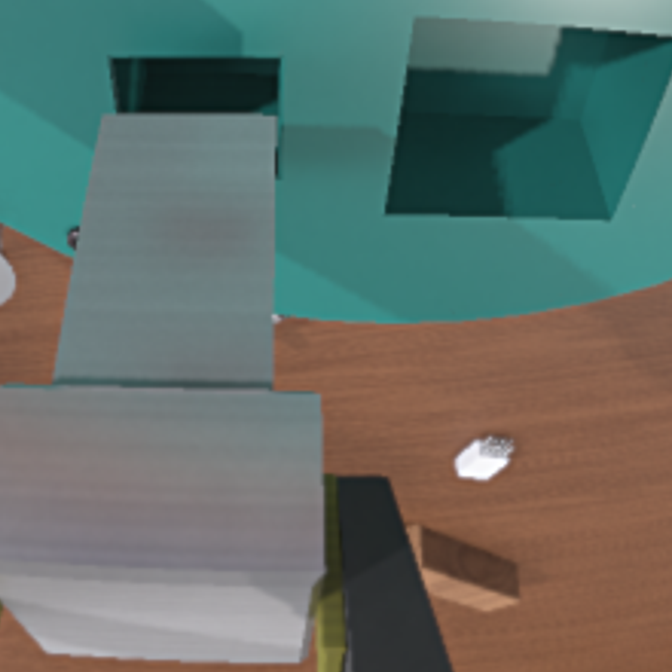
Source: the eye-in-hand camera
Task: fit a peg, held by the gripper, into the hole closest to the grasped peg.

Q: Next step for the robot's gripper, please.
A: It's lined up and straight, so slide it straight in.
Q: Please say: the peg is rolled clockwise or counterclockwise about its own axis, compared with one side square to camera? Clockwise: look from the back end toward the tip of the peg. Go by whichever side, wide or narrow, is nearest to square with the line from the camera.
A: Counterclockwise
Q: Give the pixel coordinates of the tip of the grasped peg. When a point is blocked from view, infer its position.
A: x=193, y=171
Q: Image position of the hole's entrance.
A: x=199, y=121
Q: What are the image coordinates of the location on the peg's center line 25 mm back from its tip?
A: x=179, y=326
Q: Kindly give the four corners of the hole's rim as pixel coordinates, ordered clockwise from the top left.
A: x=112, y=60, x=281, y=60, x=278, y=177, x=129, y=176
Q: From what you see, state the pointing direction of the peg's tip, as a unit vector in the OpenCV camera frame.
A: [0.00, -0.80, 0.60]
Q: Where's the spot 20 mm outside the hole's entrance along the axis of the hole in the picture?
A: x=189, y=229
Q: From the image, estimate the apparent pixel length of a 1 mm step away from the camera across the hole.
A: 5.2
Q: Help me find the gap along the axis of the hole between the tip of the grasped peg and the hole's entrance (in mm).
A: 9.8
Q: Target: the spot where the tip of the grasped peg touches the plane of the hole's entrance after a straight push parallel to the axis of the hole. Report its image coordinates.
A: x=198, y=121
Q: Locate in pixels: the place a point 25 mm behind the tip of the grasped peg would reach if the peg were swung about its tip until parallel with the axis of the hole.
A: x=179, y=326
